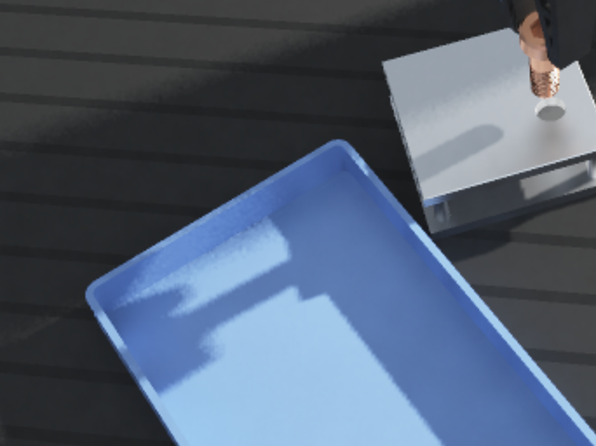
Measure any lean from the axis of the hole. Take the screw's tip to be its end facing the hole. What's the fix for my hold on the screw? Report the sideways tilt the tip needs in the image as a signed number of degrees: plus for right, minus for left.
3°
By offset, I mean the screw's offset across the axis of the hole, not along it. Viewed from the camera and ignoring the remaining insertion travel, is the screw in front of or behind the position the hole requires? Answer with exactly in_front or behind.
behind
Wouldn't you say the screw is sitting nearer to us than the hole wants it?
No
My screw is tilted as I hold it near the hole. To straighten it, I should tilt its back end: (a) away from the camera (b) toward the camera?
a
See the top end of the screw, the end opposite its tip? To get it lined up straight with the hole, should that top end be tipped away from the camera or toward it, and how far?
Away from the camera, 8 degrees.
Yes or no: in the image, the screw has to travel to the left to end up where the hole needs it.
No
